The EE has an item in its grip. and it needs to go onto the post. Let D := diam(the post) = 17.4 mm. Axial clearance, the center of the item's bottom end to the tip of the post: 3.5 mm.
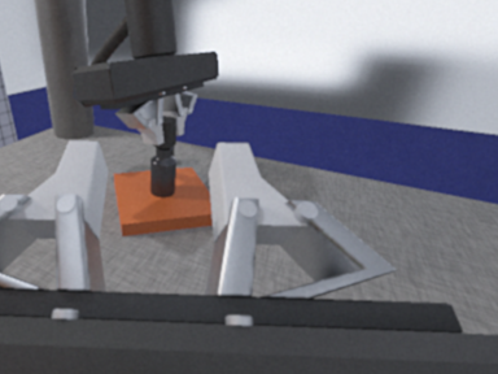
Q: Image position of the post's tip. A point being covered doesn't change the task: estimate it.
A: (163, 146)
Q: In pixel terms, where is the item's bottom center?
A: (164, 143)
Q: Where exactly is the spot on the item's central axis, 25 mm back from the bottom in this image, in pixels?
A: (164, 120)
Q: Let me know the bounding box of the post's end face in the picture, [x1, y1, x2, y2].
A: [155, 143, 172, 150]
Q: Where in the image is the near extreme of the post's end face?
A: (163, 150)
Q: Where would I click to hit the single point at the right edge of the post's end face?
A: (172, 147)
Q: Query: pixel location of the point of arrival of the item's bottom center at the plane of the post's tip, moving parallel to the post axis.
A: (164, 146)
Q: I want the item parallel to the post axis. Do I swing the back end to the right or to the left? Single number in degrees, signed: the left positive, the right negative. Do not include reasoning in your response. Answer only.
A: 0
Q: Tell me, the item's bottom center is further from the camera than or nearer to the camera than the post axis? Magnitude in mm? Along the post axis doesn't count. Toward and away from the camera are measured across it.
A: Unclear from this view: somewhere between 11.0 mm nearer and 4.0 mm further. I'd look again from closer, or from another side.
